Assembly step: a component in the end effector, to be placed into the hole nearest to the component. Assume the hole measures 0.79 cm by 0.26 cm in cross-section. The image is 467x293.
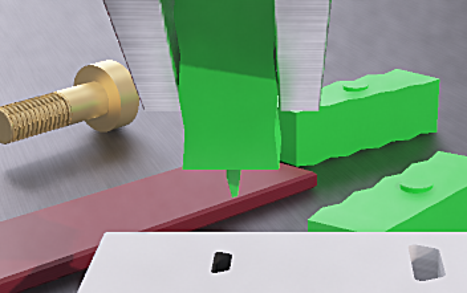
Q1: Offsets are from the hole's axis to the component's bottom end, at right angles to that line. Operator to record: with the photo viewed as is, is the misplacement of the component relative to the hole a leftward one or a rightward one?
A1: Rightward
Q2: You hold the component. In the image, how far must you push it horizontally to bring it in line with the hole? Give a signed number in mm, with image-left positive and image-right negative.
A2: +2.2 mm
